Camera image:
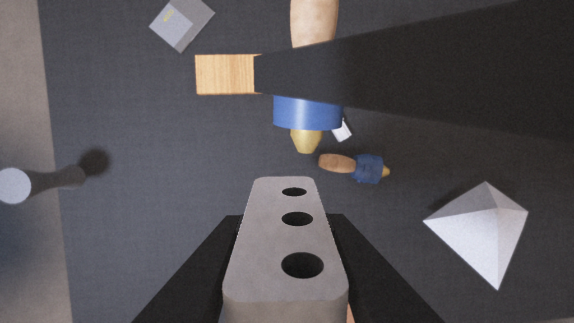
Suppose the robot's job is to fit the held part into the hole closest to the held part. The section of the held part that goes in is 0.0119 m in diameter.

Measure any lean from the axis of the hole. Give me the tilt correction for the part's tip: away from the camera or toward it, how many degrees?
Toward the camera, 2°
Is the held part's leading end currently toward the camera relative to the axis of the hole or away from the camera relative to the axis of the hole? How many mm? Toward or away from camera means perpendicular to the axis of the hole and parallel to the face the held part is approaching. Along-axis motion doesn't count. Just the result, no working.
Toward, 3 mm
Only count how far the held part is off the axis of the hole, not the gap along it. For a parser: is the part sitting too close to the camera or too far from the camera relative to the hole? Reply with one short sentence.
It is too close to the camera.
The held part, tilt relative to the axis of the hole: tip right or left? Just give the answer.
Left
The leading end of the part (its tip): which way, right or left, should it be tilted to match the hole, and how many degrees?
Right, 3°
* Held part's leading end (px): (305, 151)
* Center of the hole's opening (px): (297, 218)
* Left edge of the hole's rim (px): (282, 218)
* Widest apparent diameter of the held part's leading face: 16 px
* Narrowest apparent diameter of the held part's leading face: 4 px
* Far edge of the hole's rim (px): (297, 212)
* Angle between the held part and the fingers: 89°
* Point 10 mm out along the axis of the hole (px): (297, 195)
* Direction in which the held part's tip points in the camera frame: [-0.04, 0.96, 0.29]
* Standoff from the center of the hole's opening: 29 mm
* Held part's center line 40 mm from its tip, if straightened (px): (306, 34)
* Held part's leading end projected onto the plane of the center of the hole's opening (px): (305, 222)
